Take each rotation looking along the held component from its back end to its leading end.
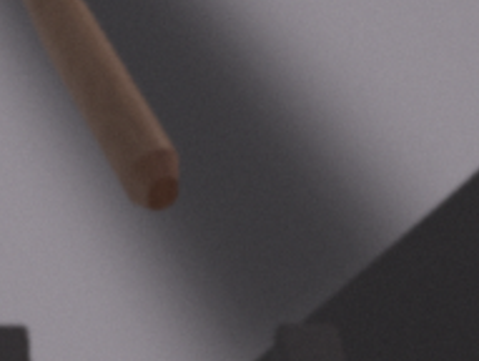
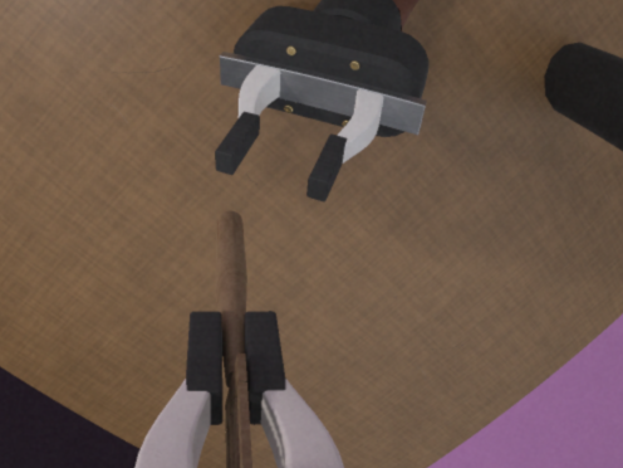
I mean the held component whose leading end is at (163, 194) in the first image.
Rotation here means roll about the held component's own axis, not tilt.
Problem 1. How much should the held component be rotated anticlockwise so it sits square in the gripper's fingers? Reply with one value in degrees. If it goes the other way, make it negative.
9
